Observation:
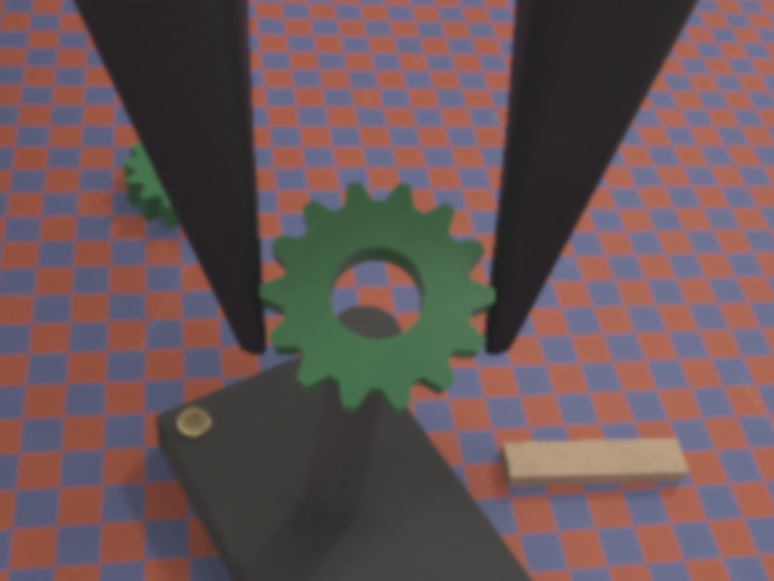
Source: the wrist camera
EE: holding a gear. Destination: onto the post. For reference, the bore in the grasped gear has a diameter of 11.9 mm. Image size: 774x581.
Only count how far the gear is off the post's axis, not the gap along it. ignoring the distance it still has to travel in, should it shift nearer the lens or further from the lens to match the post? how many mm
further from the lens, 0.7 mm
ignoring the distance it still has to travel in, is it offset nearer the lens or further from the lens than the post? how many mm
nearer the lens, 0.7 mm
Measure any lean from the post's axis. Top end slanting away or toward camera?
toward
